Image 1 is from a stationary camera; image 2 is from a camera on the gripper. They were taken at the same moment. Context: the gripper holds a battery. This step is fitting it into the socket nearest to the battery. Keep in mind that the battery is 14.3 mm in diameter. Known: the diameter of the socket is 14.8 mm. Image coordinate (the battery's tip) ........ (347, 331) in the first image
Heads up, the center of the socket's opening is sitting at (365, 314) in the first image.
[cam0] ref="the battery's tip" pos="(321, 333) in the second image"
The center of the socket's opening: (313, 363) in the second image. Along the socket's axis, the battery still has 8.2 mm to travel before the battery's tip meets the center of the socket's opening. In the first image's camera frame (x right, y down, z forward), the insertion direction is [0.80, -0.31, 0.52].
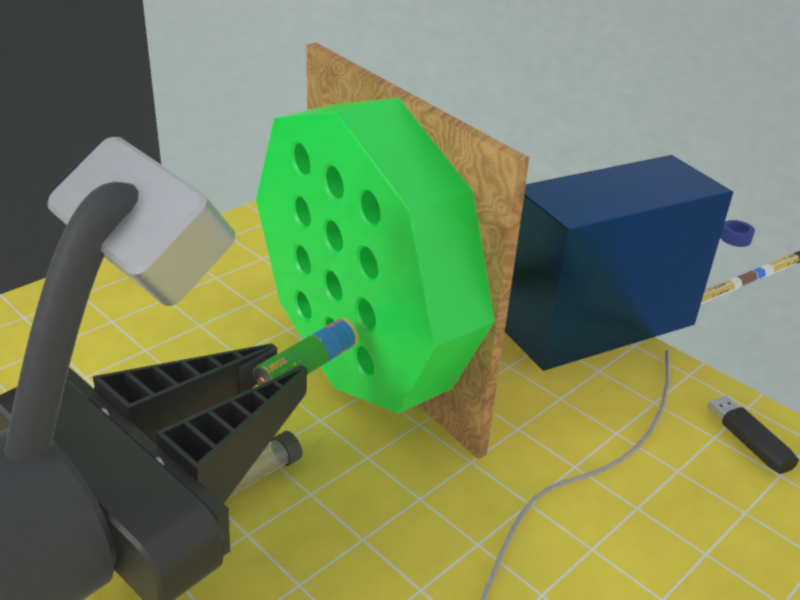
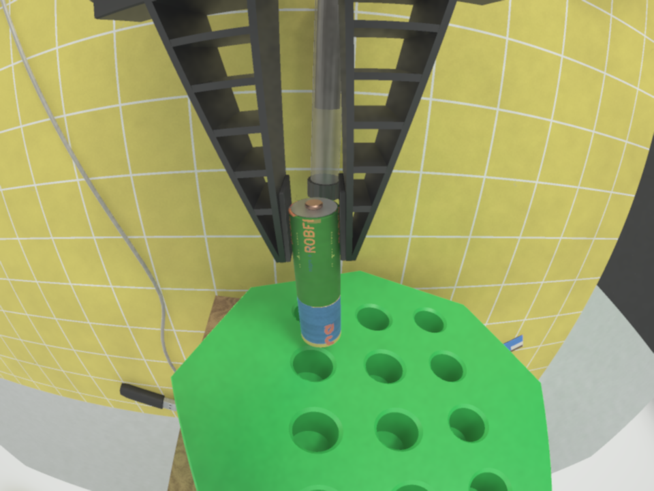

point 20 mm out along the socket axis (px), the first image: (328, 328)
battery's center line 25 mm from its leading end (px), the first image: (307, 355)
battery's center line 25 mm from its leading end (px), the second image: (317, 278)
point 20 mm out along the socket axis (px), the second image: (322, 325)
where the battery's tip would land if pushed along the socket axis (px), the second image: (317, 347)
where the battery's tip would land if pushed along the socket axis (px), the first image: (362, 325)
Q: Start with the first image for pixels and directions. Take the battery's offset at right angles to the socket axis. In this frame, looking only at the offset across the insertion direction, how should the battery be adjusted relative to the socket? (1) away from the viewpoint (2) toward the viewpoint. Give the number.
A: 2
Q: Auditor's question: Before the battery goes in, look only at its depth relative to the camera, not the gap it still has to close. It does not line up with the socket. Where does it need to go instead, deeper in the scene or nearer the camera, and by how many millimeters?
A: Nearer the camera, 6.4 mm
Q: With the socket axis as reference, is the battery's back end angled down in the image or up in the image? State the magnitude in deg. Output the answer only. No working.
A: 7.7° down
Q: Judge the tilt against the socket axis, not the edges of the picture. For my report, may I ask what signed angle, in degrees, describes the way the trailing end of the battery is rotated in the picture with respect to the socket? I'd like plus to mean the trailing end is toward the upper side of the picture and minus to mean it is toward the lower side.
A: -7.7°
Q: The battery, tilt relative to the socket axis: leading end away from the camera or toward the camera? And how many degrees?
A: 8.3° away
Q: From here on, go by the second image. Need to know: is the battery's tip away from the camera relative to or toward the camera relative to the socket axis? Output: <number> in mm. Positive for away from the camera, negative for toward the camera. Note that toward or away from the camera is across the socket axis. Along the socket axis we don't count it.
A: 7.8
